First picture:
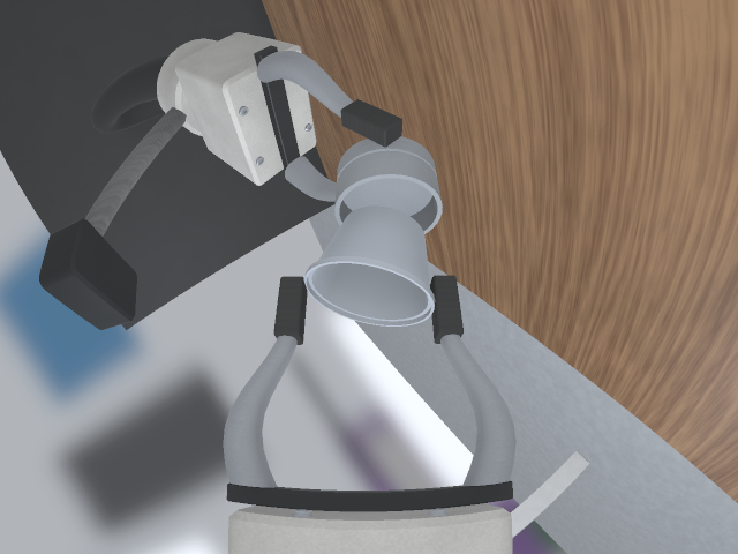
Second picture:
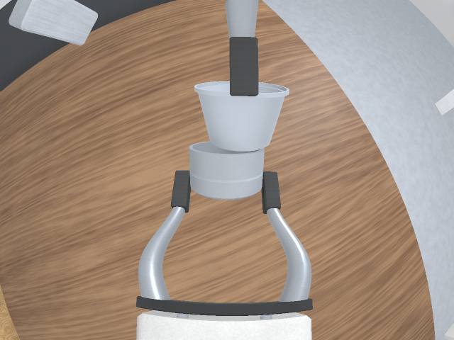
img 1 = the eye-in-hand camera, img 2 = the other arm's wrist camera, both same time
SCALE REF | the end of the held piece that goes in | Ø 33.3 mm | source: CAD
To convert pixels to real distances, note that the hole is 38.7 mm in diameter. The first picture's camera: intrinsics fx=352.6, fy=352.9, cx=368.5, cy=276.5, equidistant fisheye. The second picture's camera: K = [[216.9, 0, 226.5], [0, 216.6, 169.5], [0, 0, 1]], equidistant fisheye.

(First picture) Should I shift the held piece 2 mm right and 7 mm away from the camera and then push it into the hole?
Not yet. That move goes the wrong way. Tilt the held piece's tail end 13° right, pivoting on its leading end. Shift the held piece 2 mm right and 7 mm towards the camera. Then push it straight in.
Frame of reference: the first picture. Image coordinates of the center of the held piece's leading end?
[383, 234]
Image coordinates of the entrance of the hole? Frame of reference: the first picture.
[388, 213]
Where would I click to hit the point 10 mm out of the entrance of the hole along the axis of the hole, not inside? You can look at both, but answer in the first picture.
[389, 233]
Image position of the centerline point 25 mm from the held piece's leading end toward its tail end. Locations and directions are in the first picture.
[370, 288]
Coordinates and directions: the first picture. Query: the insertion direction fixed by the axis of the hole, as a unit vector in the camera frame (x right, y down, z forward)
[-0.01, -0.87, 0.50]
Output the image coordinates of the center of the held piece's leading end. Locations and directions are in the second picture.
[240, 138]
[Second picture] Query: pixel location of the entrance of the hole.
[226, 146]
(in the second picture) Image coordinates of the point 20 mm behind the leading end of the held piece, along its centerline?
[241, 103]
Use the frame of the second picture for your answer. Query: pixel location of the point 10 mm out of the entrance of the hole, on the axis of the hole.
[227, 128]
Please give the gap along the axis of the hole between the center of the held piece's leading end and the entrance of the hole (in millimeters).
5 mm
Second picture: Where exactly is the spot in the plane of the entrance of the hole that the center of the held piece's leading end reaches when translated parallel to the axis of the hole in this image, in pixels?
[239, 147]
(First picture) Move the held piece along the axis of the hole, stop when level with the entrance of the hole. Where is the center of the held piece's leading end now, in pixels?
[383, 224]
